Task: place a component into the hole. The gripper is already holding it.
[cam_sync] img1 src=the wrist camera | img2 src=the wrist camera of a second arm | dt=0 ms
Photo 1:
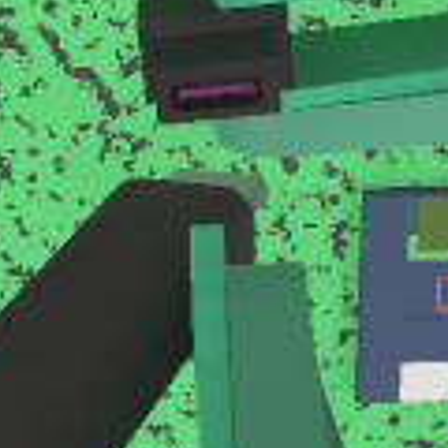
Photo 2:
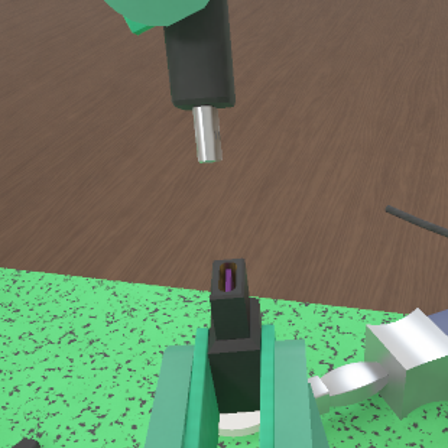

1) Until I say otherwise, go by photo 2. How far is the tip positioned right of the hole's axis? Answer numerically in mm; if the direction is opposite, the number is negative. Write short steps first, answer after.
Tip at [210, 162], hole at [227, 276]
Gap along the axis ≈ 18.2 mm
Pushed straight in, it lands at [227, 276]
Its miss has a component of 0.1 px right
Scale that way ≈ 6.5 px/mm
Offset = 0.1 / 6.5 = 0.0 mm
Final answer: 0.0
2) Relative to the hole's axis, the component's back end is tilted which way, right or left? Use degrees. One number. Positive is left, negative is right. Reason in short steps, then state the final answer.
Tip at [210, 162]
10 mm back along its center line: [203, 82]
If it were straight, that would be at [199, 84]
The difference has a component of 4.3 px right
At about 7.86 px/mm, that's 4.3 / 7.86 = 0.5 mm
Its back end leans asin(0.5 / 10) = 3° that way, so its tip points left
Final answer: -3
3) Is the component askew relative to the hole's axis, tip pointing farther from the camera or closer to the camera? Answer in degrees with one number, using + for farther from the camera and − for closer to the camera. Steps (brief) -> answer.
If it were straight, the component would be seen about 69° from end-on
It's seen about 89° from end-on
Its back end leans 89 - 69 = 20° farther from the camera, so its tip points closer to the camera
Final answer: -20
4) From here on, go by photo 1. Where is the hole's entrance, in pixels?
[217, 94]
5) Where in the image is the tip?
[219, 184]
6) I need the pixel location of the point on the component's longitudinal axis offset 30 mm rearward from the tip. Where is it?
[50, 390]
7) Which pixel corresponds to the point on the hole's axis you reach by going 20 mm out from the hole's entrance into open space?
[220, 194]
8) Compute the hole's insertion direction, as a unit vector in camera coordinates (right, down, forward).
[0.02, -0.47, 0.88]
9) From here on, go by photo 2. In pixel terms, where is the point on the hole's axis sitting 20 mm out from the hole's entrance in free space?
[208, 149]
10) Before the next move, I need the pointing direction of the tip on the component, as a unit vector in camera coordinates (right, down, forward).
[0.06, 0.95, 0.31]
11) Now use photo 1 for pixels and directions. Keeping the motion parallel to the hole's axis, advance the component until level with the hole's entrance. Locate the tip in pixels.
[216, 94]
